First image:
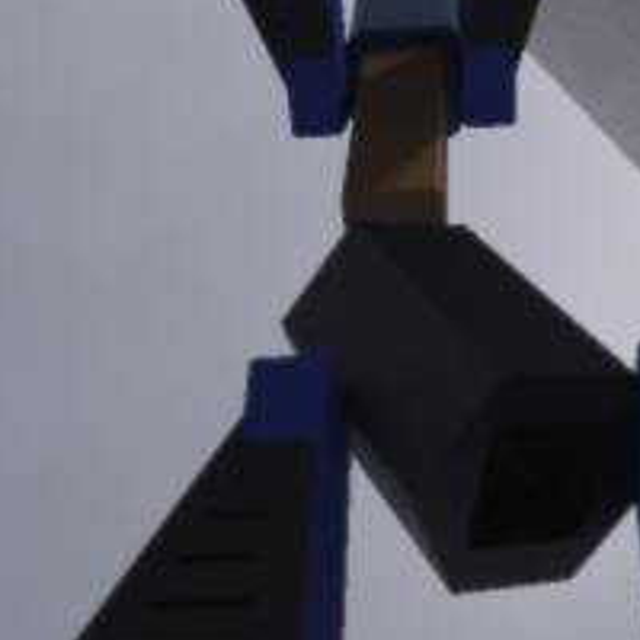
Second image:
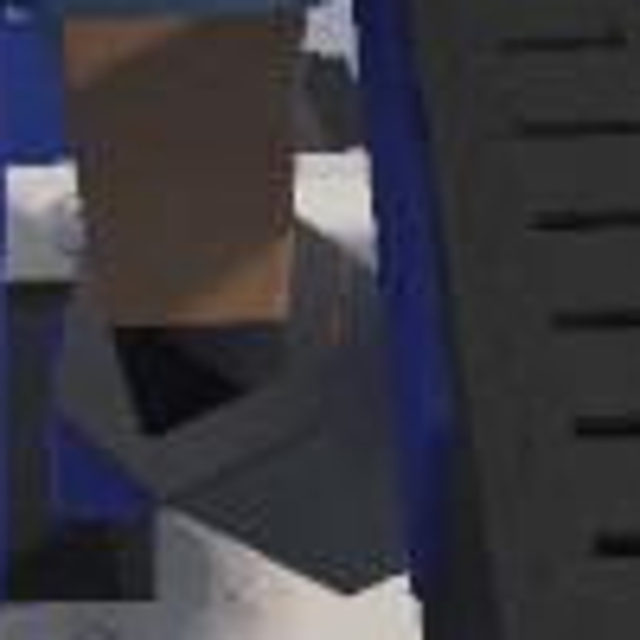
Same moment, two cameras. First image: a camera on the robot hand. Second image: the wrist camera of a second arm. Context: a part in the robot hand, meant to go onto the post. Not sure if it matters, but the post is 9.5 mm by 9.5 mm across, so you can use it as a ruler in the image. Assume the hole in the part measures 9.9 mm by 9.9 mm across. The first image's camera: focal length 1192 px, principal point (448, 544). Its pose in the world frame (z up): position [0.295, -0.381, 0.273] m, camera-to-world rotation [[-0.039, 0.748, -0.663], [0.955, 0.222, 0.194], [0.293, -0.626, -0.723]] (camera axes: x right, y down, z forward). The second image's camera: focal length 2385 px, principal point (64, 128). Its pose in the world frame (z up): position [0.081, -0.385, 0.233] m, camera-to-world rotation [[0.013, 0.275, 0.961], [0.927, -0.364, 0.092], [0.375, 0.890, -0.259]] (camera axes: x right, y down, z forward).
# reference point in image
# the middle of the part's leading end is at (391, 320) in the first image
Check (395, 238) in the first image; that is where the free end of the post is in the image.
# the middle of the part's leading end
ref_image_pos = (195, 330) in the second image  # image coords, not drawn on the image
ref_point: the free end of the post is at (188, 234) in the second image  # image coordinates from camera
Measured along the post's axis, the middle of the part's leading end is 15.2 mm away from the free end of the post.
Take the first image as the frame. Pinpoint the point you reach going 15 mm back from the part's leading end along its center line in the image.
(467, 405)

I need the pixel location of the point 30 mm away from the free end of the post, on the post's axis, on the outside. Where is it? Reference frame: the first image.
(382, 421)

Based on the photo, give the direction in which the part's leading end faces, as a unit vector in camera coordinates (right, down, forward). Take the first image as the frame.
[-0.42, -0.56, 0.71]

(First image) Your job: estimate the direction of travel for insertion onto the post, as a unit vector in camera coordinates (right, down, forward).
[0.00, -0.66, 0.75]

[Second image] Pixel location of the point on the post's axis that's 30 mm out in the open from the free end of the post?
(195, 403)

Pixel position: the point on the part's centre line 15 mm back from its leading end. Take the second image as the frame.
(300, 399)

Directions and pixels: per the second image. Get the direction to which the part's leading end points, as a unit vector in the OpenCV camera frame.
[-0.48, -0.35, -0.80]

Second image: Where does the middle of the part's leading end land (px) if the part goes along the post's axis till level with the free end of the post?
(191, 235)

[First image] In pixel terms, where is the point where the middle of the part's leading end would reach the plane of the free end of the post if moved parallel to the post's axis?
(396, 237)

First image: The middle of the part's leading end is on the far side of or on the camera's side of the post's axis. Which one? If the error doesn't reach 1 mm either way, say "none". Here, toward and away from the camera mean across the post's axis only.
none

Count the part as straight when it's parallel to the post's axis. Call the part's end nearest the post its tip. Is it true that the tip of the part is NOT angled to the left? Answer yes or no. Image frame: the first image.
no

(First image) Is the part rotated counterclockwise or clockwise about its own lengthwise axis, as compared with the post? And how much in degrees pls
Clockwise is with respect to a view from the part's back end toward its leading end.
16° clockwise

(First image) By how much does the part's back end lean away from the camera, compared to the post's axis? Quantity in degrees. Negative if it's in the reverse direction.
-5

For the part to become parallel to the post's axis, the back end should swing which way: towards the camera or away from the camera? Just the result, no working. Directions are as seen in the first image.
Away
